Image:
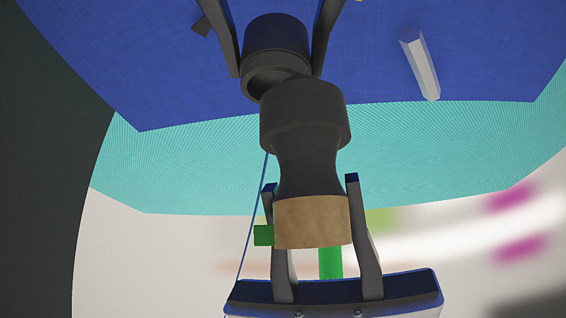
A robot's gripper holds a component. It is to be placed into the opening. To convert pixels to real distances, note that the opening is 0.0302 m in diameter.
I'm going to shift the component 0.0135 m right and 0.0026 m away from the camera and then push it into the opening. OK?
Not yet. That move goes the wrong way. Tilt the component's tail end 2° left, pivoting on its tip. Shift the component 0.0135 m left and 0.0026 m away from the camera. Then guide it straight in.

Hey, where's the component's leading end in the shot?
(300,90)

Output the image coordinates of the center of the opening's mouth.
(274,88)

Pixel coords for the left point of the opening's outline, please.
(246,89)

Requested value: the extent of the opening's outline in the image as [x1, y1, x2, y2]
[246, 70, 303, 103]

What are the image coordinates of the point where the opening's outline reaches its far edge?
(276,103)

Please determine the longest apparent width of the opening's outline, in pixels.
57 px

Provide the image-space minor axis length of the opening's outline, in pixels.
33 px

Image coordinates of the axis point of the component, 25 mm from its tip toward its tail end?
(305,133)

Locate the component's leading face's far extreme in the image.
(299,103)

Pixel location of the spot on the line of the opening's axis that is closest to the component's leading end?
(274,93)

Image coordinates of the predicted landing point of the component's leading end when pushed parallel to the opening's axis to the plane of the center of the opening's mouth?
(300,85)
